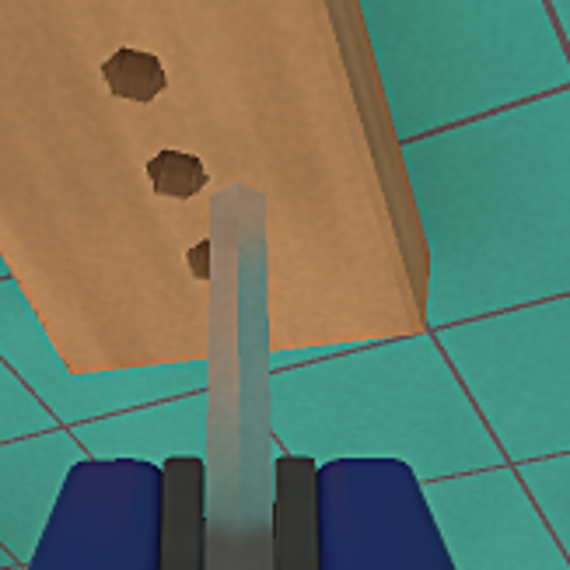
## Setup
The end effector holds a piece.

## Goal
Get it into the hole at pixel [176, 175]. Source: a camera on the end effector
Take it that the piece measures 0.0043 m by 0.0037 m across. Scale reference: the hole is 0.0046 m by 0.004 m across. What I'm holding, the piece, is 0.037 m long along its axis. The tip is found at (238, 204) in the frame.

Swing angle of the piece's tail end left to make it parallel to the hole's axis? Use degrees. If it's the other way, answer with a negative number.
7
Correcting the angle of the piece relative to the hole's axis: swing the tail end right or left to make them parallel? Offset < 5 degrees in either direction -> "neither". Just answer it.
left
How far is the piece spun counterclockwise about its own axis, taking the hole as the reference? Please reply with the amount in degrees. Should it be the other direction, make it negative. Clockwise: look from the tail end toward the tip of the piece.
-17
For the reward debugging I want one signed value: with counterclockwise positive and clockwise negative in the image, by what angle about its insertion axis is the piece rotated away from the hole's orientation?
-17°
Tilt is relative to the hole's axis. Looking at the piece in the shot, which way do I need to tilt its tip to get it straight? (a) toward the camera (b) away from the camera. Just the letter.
a
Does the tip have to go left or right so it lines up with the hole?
left
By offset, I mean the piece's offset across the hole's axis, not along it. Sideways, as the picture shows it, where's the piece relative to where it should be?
Too far right
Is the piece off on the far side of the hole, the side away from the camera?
No
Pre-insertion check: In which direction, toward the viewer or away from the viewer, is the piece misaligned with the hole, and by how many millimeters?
Toward the viewer, 2 mm
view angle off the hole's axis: 42 degrees
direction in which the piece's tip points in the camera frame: [0.04, -0.76, 0.65]
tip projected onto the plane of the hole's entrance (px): (245, 169)
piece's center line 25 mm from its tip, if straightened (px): (177, 497)
